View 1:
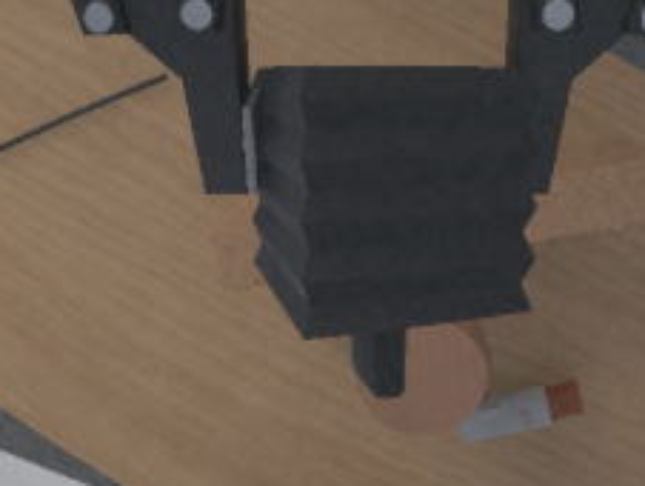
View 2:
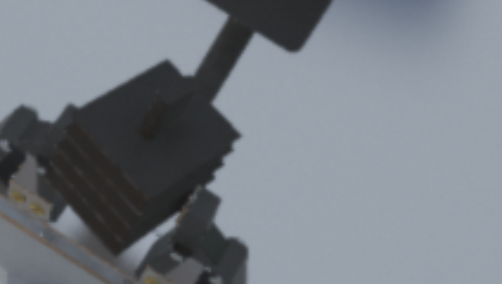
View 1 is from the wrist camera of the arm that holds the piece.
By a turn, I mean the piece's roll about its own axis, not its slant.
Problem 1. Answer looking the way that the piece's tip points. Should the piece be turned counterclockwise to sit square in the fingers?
no
